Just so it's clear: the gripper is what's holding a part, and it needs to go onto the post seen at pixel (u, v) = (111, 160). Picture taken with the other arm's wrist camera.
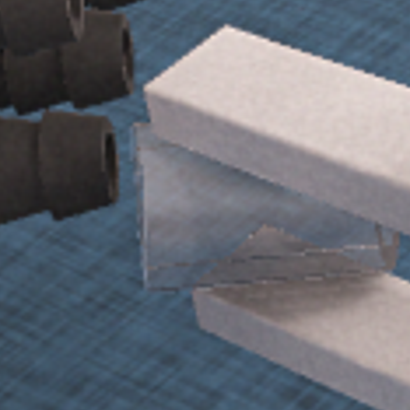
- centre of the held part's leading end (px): [139, 209]
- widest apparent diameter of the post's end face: 88 px
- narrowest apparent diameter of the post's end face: 16 px
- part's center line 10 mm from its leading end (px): [235, 200]
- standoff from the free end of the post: 0.42 cm
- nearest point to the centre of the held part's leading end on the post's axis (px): [149, 157]
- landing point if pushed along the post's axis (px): [99, 212]
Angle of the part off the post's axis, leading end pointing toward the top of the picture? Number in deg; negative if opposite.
-0.3
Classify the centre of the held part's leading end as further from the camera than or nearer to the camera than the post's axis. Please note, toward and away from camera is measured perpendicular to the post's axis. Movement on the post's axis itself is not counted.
nearer
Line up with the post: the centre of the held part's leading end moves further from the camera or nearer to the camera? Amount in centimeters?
0.92 cm further
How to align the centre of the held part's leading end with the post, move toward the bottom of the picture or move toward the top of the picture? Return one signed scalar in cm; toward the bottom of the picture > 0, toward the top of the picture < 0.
-0.54
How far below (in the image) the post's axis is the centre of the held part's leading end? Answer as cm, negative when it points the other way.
+0.54
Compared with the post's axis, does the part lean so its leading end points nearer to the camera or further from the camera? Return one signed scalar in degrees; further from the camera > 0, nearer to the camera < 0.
-11.9
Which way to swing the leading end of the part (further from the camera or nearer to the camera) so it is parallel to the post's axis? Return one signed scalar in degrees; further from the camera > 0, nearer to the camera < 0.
+11.9
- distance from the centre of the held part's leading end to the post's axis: 1.07 cm
